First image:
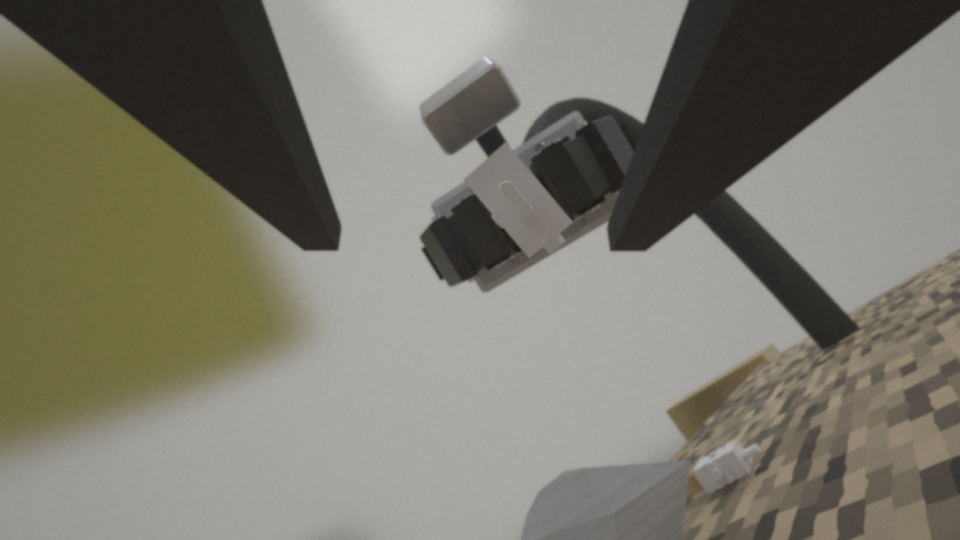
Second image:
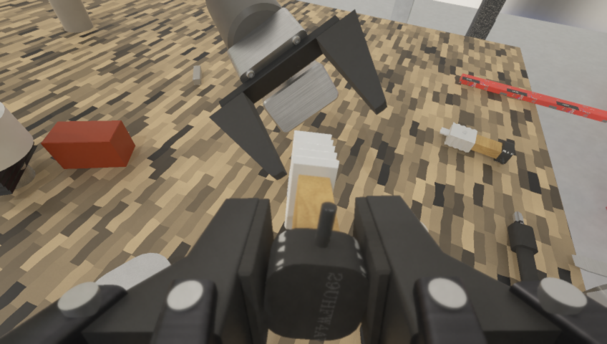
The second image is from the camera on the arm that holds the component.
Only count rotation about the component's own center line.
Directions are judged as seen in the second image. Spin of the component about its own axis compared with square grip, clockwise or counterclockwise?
clockwise

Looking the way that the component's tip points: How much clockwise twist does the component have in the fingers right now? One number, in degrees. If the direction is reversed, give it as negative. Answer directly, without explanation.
+9
